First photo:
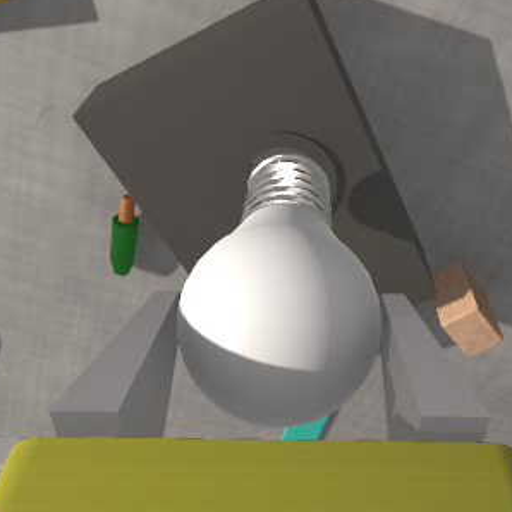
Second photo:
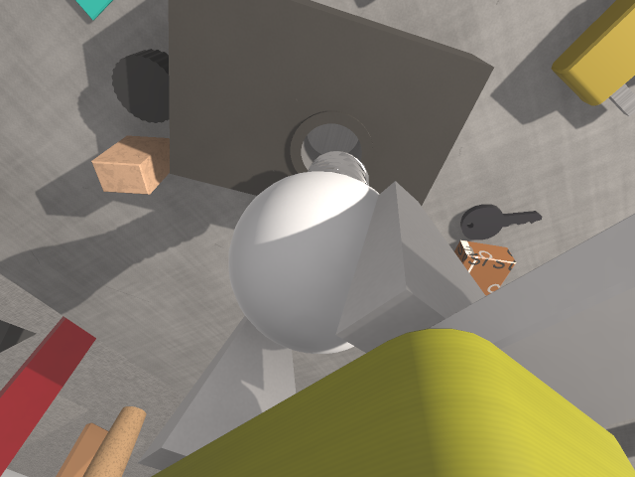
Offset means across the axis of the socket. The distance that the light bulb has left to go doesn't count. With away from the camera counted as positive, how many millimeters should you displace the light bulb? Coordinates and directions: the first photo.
6.0 mm
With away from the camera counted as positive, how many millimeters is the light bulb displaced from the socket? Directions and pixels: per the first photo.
-6.0 mm
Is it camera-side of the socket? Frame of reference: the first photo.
Yes.
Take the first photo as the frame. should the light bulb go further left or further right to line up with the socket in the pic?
further left
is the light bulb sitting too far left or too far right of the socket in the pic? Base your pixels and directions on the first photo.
too far right
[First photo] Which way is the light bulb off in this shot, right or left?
It's off to the right.
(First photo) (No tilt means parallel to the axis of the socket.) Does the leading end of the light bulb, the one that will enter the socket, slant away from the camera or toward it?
toward
